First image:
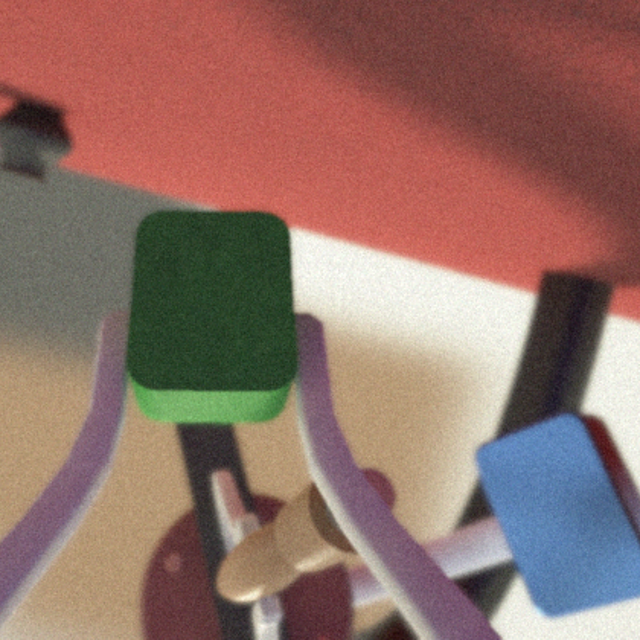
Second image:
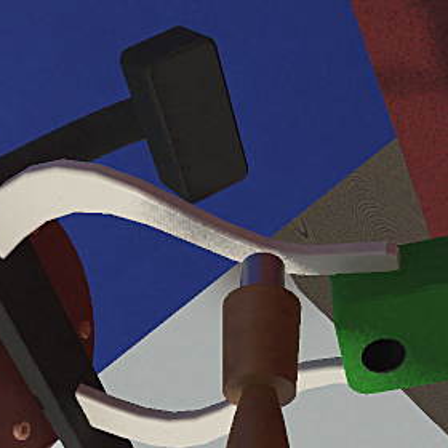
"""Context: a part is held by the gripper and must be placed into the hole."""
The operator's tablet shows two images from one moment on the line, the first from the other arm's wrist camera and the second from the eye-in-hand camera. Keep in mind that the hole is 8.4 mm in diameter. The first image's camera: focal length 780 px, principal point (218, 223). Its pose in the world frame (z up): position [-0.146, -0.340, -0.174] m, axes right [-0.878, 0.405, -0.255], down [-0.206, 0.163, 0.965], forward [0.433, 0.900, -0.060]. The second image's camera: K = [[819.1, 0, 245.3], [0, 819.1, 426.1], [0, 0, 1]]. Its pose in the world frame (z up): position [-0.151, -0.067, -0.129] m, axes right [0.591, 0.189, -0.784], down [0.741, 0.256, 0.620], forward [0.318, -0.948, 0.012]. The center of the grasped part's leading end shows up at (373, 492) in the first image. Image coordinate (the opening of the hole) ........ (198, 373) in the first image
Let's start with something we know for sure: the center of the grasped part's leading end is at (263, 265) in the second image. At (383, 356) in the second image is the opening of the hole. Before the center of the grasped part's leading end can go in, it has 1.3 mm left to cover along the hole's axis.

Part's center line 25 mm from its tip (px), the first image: (309, 532)
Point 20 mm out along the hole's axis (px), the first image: (199, 409)
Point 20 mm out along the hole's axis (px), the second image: (394, 425)
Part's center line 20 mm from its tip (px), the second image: (260, 358)
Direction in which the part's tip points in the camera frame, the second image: [0.03, -0.88, 0.47]
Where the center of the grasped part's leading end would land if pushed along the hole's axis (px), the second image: (263, 261)
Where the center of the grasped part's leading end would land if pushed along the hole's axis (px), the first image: (375, 490)
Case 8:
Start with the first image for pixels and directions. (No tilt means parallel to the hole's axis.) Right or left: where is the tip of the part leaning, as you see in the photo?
right
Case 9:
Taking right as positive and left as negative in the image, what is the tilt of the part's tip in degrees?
14°
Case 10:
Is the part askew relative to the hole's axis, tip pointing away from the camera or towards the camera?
Away
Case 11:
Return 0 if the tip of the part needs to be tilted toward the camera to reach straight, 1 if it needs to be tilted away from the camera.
0
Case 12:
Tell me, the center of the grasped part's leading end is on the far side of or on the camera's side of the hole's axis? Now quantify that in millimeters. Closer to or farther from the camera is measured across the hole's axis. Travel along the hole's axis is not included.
9 mm to the camera's side
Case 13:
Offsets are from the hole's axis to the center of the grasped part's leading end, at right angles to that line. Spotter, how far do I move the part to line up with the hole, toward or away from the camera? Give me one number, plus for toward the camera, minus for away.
-9 mm
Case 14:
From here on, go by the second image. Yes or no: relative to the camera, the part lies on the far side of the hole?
No
